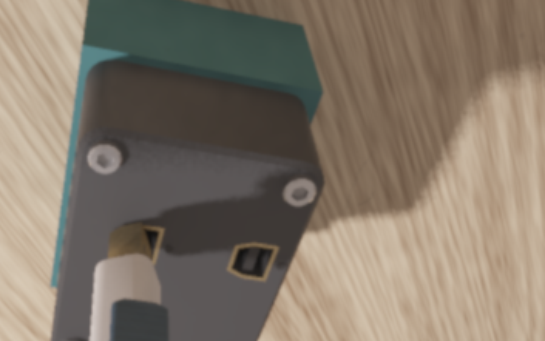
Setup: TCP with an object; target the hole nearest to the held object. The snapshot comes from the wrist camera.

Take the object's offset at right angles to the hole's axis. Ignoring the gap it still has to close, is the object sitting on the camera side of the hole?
Yes

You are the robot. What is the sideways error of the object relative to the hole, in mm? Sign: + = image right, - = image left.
-1.8 mm

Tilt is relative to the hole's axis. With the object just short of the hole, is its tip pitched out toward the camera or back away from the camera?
Out toward the camera

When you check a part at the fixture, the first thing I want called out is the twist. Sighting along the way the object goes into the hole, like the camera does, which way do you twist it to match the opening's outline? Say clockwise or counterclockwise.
clockwise

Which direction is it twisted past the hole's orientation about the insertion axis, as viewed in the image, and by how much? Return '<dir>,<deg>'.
counterclockwise,26
